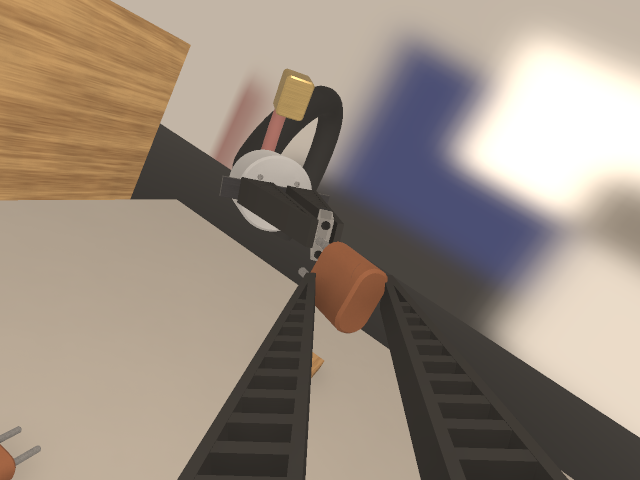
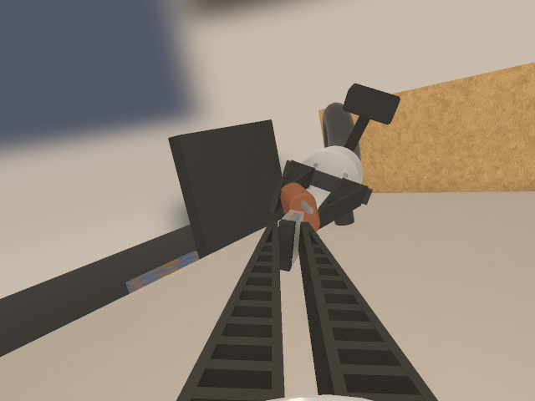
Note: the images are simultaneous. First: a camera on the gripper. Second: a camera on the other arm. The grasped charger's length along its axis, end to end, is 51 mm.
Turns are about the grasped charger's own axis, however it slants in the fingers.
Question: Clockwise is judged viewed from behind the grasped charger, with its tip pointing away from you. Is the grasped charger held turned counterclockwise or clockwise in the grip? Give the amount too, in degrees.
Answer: clockwise, 31.9 degrees
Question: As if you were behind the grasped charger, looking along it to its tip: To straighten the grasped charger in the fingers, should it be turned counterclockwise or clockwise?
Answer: counterclockwise
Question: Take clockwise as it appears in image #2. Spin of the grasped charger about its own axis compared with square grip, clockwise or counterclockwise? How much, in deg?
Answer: counterclockwise, 31.9 degrees
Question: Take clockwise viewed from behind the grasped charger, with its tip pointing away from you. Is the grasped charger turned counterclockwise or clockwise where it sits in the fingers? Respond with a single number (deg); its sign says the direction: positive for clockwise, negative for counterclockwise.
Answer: 31.9
